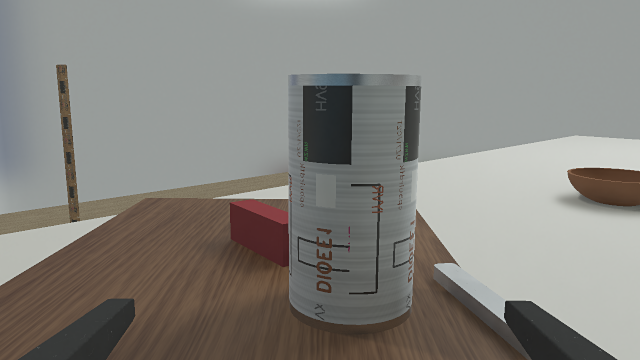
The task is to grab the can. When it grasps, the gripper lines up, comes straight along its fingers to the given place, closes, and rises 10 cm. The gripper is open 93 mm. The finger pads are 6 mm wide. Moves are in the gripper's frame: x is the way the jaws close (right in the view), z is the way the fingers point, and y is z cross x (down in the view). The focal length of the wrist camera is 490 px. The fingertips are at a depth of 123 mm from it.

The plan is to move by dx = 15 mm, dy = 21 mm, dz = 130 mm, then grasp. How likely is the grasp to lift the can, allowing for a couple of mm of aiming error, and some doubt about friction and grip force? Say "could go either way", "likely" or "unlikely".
likely

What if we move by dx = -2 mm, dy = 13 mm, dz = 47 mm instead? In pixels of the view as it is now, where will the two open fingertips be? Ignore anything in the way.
[181, 284] and [446, 286]

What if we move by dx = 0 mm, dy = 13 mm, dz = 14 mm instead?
[155, 329] and [483, 330]

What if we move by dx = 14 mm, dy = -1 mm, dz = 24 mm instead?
[209, 269] and [520, 270]
